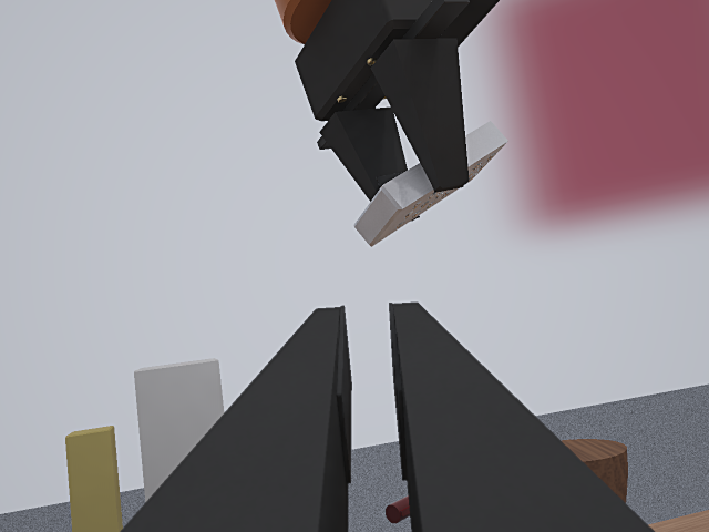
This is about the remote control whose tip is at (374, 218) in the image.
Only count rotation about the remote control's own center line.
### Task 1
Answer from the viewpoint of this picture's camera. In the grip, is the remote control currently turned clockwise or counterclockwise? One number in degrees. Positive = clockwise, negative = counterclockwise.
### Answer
-9
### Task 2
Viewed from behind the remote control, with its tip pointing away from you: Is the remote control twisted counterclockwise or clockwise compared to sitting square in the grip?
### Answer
clockwise
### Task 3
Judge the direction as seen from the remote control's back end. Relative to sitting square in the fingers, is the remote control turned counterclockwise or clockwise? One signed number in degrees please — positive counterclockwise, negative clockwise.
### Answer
-9
